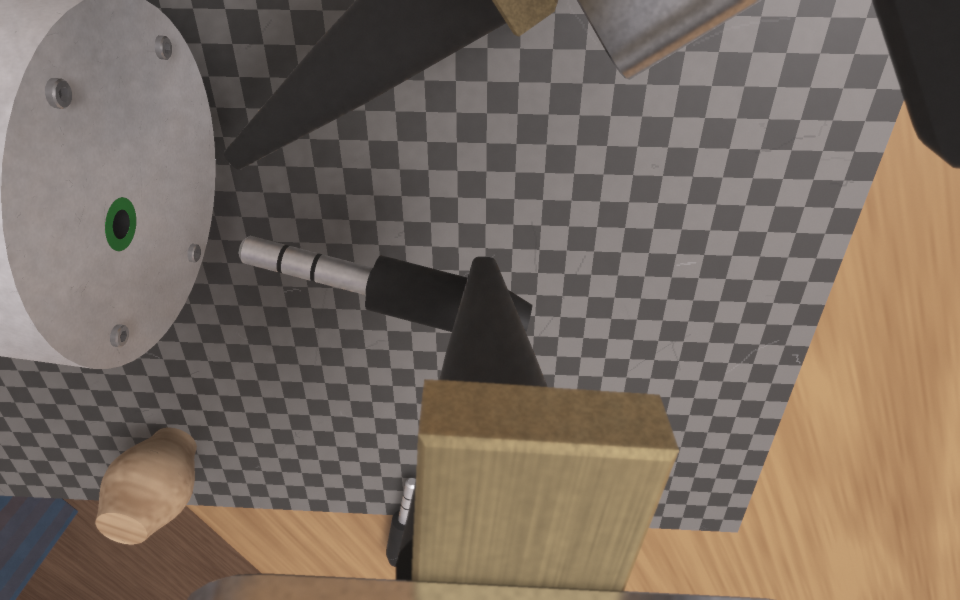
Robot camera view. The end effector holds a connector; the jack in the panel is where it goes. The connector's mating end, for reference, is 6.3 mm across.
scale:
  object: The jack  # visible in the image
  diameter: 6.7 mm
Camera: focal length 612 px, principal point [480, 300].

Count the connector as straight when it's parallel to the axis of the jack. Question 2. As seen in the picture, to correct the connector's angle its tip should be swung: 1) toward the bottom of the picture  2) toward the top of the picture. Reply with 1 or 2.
1
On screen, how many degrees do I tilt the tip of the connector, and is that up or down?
6°, down
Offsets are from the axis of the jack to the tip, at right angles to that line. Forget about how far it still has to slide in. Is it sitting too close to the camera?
Yes
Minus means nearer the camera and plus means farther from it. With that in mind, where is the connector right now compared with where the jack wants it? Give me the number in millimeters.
-2 mm
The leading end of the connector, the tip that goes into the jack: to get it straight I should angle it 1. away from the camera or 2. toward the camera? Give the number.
2
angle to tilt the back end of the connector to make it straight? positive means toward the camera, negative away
-2°
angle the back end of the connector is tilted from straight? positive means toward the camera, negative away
+2°
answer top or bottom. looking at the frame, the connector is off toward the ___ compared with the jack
bottom
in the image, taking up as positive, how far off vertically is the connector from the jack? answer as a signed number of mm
-1 mm
